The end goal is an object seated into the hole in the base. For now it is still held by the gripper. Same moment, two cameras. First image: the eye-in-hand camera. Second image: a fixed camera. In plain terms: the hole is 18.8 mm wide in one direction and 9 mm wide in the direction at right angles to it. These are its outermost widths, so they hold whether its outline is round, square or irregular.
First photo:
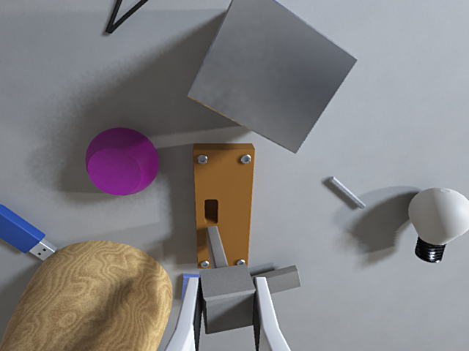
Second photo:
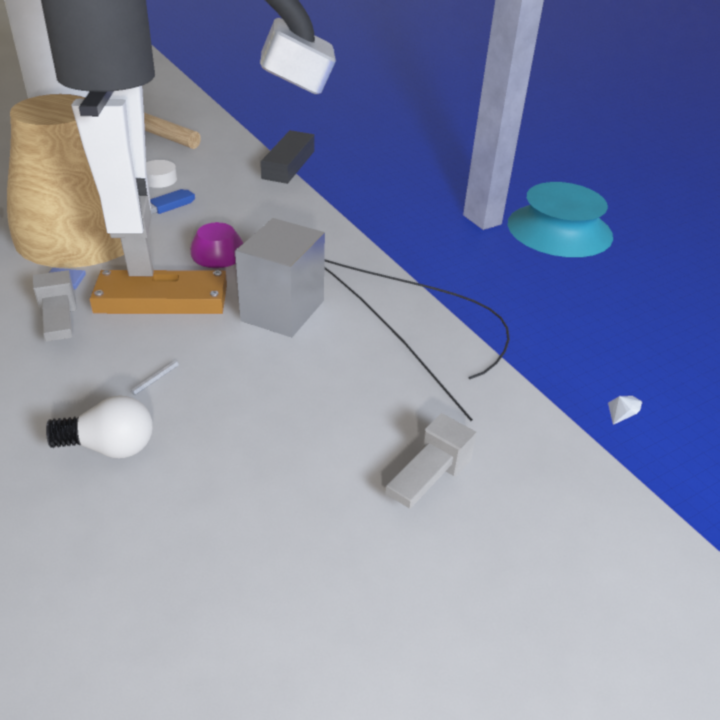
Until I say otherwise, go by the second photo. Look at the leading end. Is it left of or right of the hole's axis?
Left
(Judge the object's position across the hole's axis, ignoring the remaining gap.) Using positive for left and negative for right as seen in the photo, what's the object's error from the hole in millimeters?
+16 mm
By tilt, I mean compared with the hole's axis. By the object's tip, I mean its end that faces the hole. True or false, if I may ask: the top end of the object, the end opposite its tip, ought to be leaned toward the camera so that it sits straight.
False
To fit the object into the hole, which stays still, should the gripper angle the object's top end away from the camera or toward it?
Angle the top end 8 degrees away from the camera.
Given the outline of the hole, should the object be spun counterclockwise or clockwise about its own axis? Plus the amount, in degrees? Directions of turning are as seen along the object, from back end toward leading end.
Clockwise, 1 deg
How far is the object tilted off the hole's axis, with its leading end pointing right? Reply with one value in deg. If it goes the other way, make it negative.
1
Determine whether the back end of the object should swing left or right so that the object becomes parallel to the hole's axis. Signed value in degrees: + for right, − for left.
1
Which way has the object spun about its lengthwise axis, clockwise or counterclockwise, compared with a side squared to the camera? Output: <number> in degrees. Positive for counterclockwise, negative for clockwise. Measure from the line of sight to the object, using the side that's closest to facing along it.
-15
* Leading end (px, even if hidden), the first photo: (211, 236)
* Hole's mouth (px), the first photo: (211, 211)
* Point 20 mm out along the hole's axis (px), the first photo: (211, 230)
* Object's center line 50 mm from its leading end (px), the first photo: (226, 297)
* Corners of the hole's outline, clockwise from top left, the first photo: (204, 199), (218, 199), (218, 223), (204, 224)
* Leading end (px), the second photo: (141, 273)
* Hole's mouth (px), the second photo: (165, 277)
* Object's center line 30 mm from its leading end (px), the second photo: (134, 240)
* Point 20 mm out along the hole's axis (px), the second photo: (162, 254)
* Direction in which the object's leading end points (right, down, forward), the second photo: [-0.06, 0.67, 0.74]
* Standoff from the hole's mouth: 4 mm
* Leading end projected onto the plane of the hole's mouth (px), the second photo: (142, 277)
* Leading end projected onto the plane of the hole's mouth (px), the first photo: (211, 233)
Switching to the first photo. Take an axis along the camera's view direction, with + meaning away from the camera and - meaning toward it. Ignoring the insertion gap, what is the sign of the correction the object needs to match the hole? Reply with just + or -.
-
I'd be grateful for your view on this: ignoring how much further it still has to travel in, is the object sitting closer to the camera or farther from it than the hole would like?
farther
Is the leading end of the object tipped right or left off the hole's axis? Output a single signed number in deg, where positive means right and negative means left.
-8
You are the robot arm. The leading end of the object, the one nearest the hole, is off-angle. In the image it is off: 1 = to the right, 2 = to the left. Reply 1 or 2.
2
